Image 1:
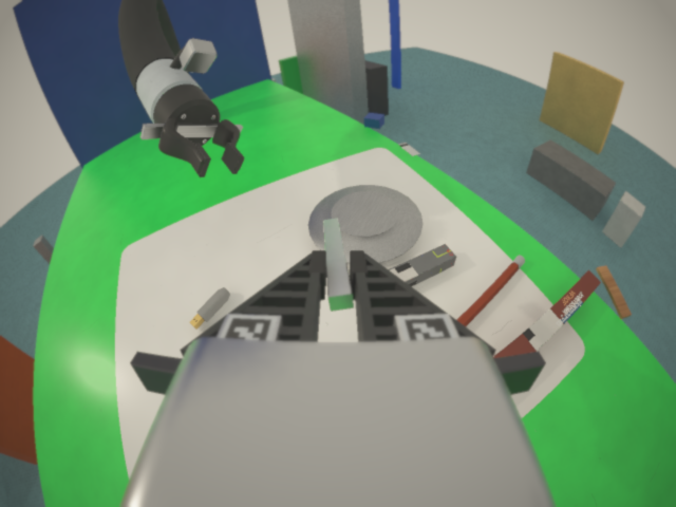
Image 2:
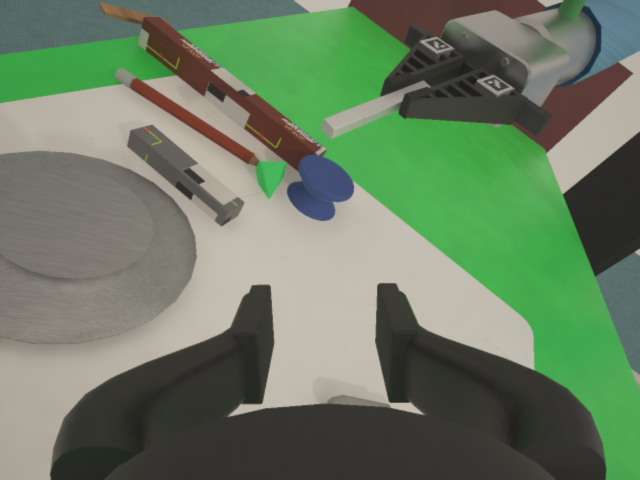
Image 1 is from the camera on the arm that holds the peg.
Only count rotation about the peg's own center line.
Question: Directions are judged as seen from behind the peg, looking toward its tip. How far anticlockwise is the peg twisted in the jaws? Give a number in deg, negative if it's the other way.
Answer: +8
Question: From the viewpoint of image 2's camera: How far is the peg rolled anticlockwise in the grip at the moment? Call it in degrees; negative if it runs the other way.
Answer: -8
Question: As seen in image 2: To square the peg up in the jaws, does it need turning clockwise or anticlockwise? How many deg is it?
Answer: anticlockwise, 8°
